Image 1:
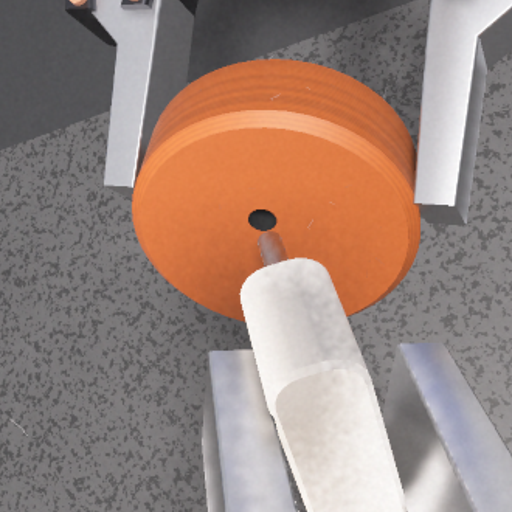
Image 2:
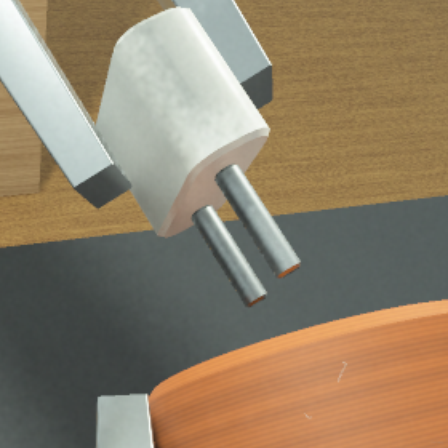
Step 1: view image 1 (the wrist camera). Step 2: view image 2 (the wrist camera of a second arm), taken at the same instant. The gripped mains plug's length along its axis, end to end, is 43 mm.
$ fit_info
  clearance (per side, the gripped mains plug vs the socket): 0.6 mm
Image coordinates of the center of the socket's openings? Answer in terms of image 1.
(276, 255)
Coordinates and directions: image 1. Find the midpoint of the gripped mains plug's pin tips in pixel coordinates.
(281, 277)
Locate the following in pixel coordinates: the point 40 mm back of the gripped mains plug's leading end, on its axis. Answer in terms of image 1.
(336, 444)
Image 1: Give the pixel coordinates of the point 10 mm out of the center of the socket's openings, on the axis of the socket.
(271, 290)
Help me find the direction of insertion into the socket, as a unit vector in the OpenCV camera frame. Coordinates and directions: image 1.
[0.22, -0.61, 0.76]
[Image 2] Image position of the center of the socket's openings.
(304, 360)
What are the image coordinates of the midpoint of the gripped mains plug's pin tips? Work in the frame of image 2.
(273, 288)
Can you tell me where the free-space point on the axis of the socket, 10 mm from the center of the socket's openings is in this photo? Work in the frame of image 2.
(287, 302)
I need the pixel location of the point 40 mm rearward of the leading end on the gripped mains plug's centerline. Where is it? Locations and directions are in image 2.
(147, 89)
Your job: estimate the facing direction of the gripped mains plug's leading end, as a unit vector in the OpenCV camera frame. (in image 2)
[0.51, 0.83, -0.23]
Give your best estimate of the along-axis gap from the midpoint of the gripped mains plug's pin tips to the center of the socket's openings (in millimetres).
12 mm
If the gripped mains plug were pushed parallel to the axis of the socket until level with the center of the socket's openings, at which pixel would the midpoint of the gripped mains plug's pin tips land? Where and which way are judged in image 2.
(294, 358)
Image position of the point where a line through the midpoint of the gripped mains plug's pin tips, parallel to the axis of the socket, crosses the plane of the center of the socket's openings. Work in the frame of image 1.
(286, 235)
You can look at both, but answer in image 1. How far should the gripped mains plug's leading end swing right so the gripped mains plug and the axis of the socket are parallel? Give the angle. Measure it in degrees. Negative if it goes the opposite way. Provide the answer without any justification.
16
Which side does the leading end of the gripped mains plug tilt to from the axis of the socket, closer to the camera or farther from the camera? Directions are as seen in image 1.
farther
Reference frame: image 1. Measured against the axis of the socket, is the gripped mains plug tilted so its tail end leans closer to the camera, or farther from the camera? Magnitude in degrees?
closer, 7 degrees
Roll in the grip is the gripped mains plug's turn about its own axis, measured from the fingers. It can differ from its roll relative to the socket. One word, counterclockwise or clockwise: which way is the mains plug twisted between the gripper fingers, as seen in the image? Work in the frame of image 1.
counterclockwise
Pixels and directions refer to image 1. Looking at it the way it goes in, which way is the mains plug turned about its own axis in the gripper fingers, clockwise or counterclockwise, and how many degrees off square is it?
19° counterclockwise
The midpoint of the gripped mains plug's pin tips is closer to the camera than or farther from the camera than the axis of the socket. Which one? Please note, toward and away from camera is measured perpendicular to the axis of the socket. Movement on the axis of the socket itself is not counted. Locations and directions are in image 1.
closer
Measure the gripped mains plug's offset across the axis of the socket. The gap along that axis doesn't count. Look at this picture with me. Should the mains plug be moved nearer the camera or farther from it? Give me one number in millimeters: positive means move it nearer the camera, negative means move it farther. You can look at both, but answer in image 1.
-6 mm
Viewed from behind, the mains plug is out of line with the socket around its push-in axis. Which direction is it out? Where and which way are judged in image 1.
Clockwise
